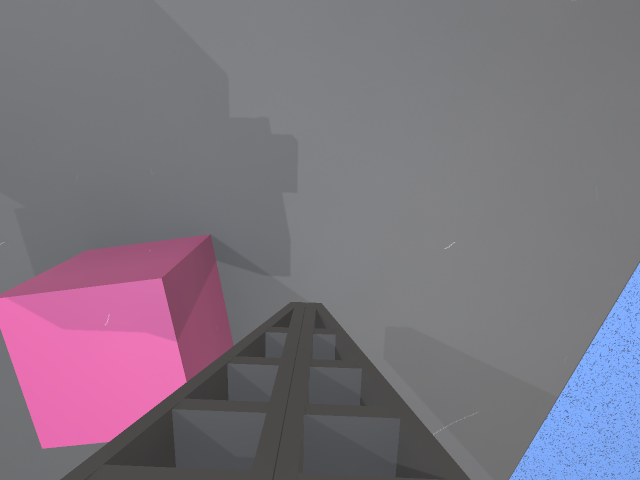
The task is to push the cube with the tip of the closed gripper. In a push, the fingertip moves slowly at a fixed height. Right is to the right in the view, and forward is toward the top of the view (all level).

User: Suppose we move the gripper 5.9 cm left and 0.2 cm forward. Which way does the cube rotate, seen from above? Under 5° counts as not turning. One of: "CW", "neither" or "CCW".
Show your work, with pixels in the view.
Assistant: The push goes from (305, 322) to (120, 315).
In the view, it goes mostly left.
The center of mass is at (135, 330). Projected to the push's height, it's at (122, 343).
The push's line passes above the center of mass.
Pushing left, above the center of mass, turns it counterclockwise.
Answer: CCW

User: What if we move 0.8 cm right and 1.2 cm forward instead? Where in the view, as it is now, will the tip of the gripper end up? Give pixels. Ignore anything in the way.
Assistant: (330, 287)

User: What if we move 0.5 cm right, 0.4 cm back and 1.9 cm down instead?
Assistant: (323, 310)

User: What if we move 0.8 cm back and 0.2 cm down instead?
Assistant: (306, 342)

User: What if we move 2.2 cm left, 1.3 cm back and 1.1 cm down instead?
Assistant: (245, 341)

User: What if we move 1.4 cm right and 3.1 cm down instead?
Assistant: (346, 288)
